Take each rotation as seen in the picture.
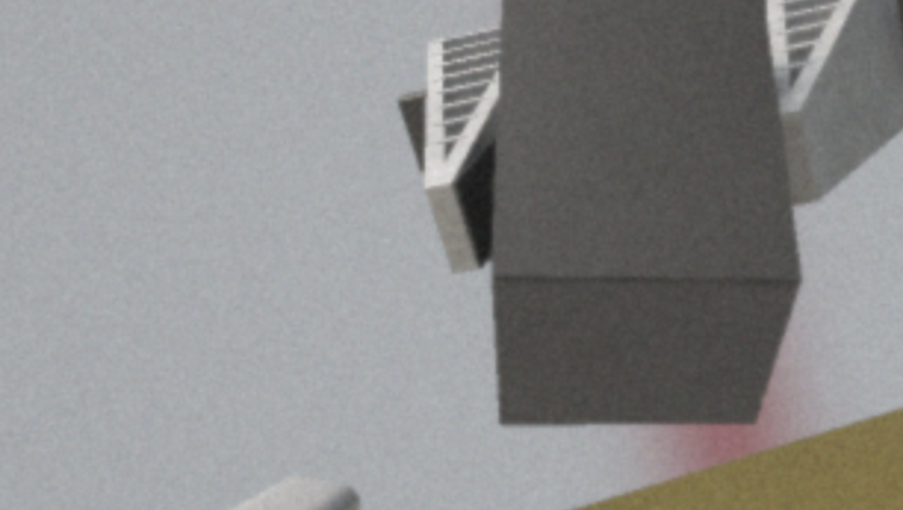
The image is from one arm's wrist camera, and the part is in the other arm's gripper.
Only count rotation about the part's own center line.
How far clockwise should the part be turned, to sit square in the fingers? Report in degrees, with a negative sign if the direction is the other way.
-20
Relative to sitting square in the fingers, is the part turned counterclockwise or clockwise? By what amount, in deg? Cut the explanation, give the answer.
Clockwise, 20°
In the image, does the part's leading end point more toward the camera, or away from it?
Toward
